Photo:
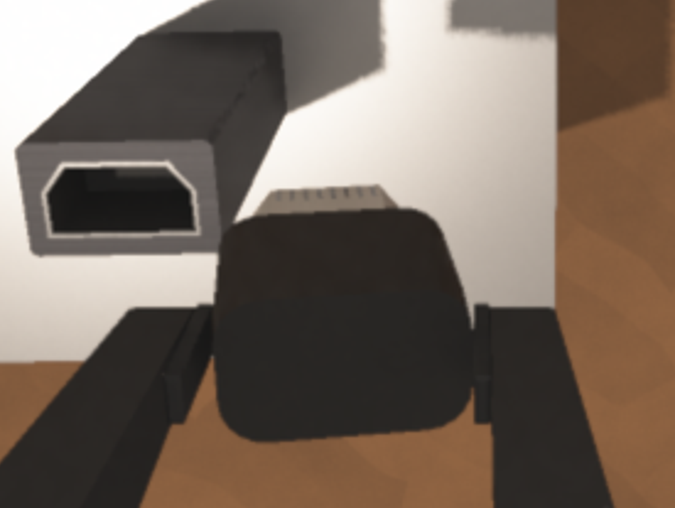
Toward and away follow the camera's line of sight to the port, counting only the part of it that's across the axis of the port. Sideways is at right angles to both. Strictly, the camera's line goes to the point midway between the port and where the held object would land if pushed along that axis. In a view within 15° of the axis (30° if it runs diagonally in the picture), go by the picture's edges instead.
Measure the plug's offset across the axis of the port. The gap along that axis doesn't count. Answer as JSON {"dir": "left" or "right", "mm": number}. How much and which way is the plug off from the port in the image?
{"dir": "right", "mm": 21.1}

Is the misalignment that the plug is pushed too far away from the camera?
No

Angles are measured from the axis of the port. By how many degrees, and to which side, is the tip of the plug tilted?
7.3° to the left

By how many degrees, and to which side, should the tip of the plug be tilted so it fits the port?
7.3° to the right

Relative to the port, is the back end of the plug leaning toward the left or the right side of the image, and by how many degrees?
Toward the right side, 7.3 degrees

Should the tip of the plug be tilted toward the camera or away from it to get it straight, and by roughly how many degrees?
Toward the camera, 5.0°

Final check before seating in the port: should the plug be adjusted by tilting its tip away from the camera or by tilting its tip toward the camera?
It should be adjusted by tilting its tip 5.0° toward the camera.

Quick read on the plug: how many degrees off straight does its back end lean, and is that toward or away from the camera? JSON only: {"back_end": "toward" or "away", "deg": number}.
{"back_end": "toward", "deg": 5.0}
